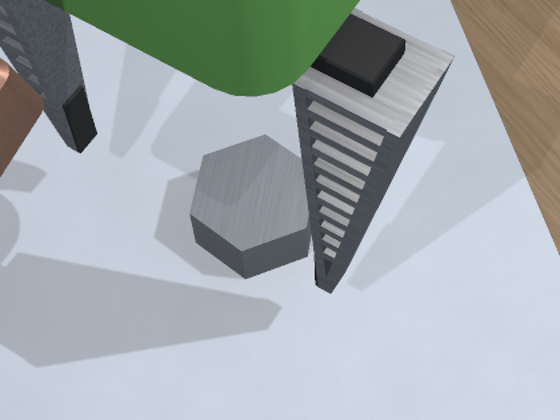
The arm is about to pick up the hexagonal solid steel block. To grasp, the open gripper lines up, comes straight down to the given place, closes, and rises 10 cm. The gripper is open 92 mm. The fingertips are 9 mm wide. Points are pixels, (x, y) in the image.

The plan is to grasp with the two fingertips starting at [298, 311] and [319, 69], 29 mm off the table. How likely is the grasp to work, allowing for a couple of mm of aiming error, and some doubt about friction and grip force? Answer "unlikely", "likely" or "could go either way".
unlikely
